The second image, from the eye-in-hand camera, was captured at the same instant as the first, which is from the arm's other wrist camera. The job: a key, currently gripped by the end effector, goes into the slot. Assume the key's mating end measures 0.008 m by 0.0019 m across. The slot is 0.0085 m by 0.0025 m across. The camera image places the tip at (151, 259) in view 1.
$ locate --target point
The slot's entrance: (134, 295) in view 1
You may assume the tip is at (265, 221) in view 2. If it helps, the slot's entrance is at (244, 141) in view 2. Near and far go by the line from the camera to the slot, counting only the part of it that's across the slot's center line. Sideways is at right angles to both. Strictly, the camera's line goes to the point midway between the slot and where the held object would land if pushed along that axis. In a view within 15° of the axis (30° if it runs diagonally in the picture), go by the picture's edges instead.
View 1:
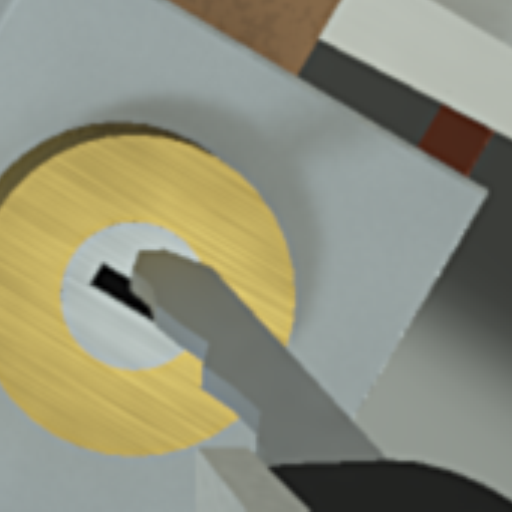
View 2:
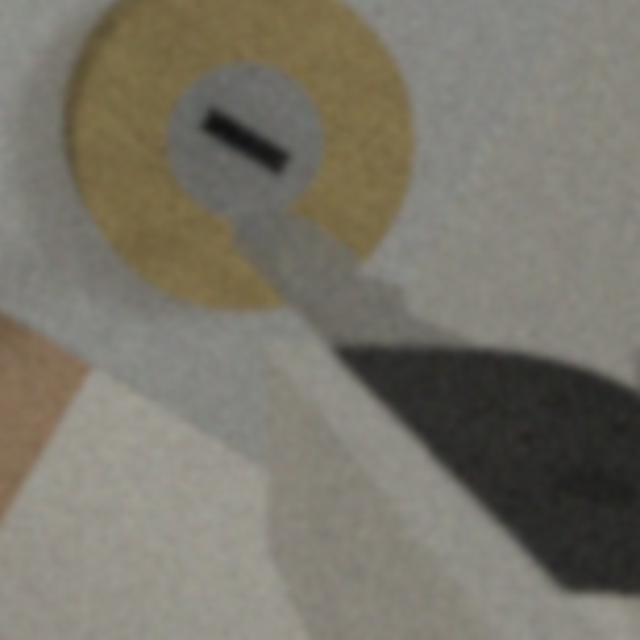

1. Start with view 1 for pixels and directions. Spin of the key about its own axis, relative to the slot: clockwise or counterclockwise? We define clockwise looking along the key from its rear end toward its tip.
Counterclockwise

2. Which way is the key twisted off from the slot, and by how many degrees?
Counterclockwise, 31°

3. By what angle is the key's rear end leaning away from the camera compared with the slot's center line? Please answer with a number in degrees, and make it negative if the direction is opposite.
8

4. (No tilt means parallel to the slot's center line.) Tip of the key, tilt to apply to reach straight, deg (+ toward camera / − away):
-8°

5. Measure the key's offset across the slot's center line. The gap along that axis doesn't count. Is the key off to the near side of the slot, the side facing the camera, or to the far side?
near
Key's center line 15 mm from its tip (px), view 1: (241, 367)
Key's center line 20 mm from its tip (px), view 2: (378, 324)
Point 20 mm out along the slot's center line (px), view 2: (365, 260)
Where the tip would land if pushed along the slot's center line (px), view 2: (245, 199)
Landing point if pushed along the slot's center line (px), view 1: (134, 241)
